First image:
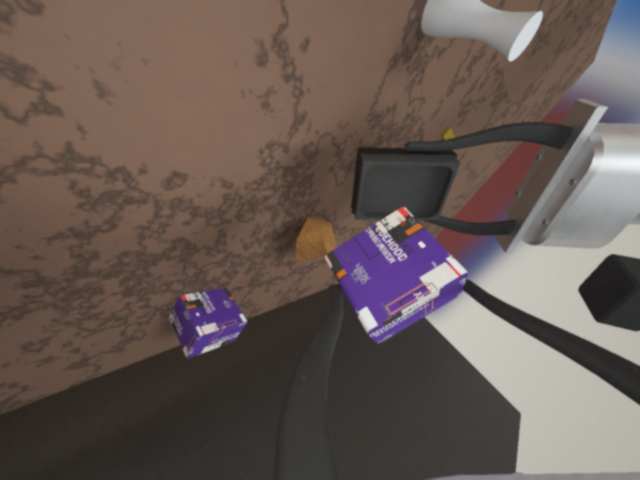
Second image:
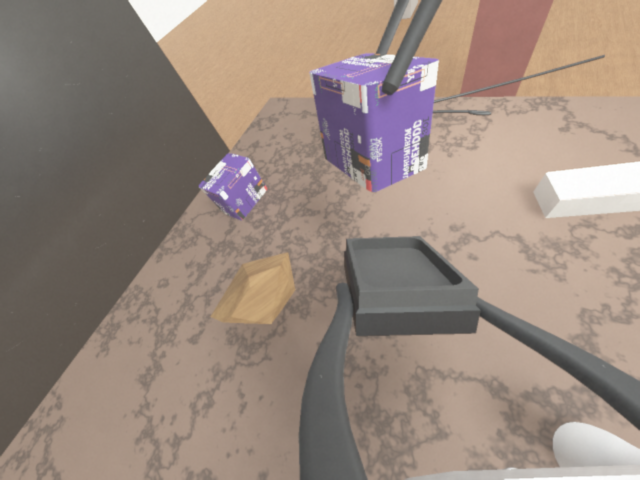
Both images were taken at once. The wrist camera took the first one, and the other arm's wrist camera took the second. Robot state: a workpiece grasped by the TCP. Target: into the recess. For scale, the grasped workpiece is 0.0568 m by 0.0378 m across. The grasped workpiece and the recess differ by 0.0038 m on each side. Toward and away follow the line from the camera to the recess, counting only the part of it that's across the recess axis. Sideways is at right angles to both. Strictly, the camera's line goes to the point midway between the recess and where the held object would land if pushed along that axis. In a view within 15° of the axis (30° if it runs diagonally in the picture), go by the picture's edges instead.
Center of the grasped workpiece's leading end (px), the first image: (369, 245)
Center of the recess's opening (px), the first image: (403, 193)
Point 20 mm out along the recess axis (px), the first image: (410, 207)
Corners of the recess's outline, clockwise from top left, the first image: (366, 164), (455, 166), (436, 218), (358, 217)
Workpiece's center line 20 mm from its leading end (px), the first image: (387, 269)
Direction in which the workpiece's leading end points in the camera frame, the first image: [-0.40, -0.70, 0.59]
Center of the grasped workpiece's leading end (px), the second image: (370, 161)
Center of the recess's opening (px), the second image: (396, 257)
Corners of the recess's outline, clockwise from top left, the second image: (350, 239), (418, 237), (469, 284), (364, 287)
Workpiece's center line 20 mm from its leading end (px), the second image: (369, 128)
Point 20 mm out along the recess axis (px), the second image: (399, 222)
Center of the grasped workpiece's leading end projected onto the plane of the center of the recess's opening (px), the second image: (369, 238)
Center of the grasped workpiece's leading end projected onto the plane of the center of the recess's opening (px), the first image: (360, 204)

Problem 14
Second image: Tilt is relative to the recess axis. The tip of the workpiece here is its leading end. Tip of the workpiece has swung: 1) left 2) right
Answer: 2

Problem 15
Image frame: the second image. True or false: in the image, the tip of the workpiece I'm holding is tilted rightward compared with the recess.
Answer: True

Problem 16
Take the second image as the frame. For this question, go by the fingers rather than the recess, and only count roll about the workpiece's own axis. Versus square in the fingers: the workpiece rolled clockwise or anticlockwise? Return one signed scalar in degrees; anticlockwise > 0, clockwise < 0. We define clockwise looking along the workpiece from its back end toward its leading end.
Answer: 19

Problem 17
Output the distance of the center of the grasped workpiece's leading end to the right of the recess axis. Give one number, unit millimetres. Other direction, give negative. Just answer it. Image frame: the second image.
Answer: -17.0

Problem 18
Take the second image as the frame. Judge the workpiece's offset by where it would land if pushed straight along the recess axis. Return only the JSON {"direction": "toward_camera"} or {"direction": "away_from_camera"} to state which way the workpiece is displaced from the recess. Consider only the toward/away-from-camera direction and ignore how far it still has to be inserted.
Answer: {"direction": "away_from_camera"}

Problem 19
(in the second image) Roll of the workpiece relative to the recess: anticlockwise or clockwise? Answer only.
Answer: Anticlockwise

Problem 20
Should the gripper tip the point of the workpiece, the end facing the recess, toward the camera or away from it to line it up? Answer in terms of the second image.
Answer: Toward the camera

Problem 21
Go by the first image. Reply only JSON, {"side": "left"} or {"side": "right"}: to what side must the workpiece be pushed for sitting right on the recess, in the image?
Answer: {"side": "right"}

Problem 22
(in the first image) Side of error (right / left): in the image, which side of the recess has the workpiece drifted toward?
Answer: Left
